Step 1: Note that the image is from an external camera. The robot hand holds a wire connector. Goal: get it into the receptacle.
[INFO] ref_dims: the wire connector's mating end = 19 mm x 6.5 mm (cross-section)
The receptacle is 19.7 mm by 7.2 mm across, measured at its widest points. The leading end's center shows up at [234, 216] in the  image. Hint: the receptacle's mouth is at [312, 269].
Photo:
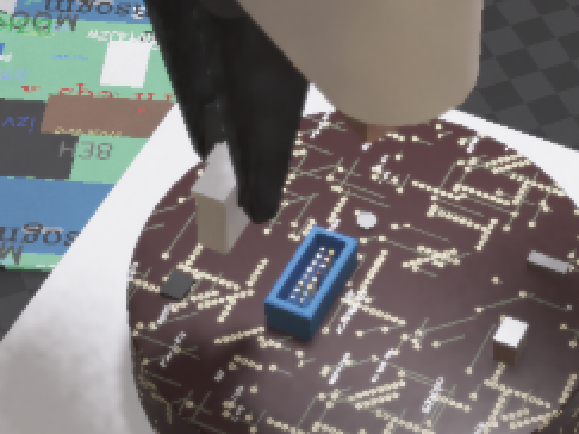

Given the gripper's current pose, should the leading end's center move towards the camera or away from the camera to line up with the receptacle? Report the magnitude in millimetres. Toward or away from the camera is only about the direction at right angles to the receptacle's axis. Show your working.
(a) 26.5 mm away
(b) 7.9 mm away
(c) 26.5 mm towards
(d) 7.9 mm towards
Leading end at [234, 216], receptacle at [312, 269]
Gap along the axis ≈ 25.9 mm
Pushed straight in, it lands at [238, 302]
Its miss has a component of 30.0 px towards the camera
Scale that way ≈ 3.81 px/mm
Offset = 30.0 / 3.81 = 7.9 mm
Answer: b
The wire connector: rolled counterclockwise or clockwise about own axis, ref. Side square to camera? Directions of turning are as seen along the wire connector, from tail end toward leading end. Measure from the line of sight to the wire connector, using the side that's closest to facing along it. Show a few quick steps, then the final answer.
Across its leading end, its midline runs from [219, 211] to [249, 222]
Square to the camera, that would run from [217, 217] to [251, 216]
So it's rolled about 29° clockwise
Answer: clockwise
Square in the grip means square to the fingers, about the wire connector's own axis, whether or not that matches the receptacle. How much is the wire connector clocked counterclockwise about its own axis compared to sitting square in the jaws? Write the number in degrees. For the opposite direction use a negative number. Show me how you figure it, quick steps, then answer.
Across its leading end, its midline runs from [219, 211] to [249, 222]
Square in the fingers, that would run from [225, 206] to [243, 227]
So it's rolled about 32° counterclockwise
Answer: 32
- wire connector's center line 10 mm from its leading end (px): [232, 182]
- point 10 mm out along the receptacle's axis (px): [311, 237]
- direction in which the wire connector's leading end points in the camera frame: [0.00, 0.75, 0.66]
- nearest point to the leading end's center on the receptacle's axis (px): [310, 184]
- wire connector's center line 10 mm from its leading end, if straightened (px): [232, 182]
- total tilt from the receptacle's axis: 0 deg
